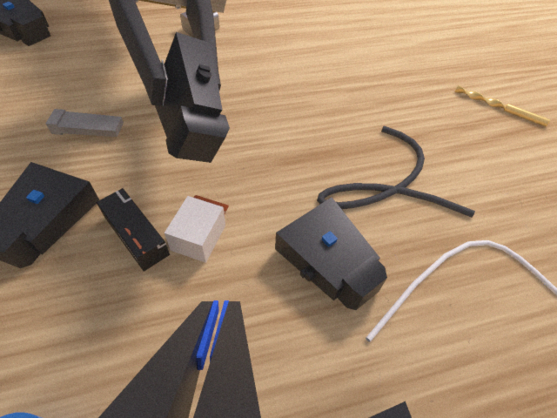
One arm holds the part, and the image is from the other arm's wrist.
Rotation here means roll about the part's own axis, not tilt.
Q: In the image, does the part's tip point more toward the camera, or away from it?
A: toward
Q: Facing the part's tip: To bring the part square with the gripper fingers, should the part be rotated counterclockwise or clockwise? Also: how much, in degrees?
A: 11 deg counterclockwise
